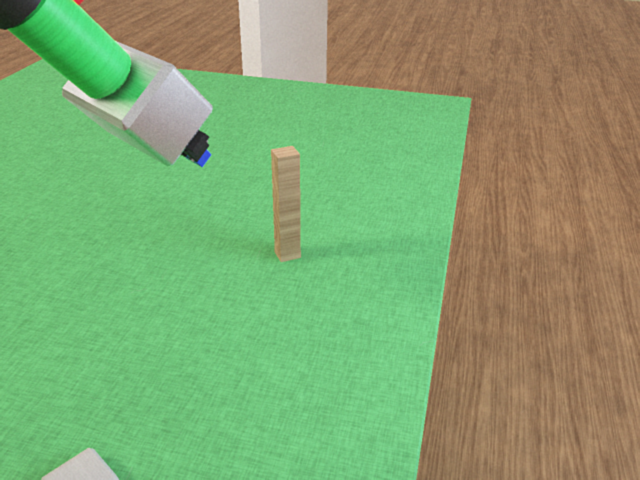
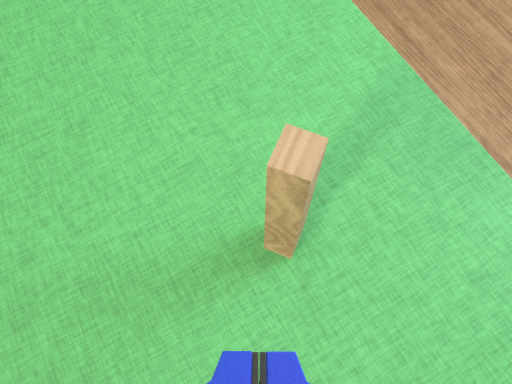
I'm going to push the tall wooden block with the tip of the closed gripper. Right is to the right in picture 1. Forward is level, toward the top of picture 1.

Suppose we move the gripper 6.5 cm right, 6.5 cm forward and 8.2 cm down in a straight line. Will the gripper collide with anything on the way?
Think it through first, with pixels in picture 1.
Path of the gripper's tip: (199, 156) to (282, 202)
Height above the table: 13.5 cm to 5.4 cm
After 9.3 cm, a finger hits the tall wooden block at (275, 190).
Answer: Yes
